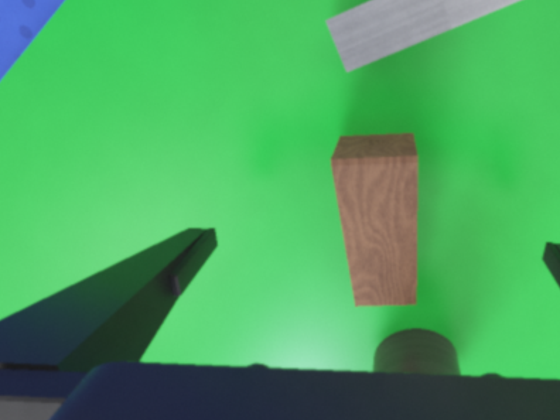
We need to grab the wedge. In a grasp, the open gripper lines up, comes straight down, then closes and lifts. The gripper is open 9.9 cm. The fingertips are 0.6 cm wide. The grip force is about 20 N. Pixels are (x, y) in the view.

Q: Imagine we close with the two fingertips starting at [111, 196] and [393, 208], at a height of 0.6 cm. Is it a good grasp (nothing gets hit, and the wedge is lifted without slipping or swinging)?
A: No
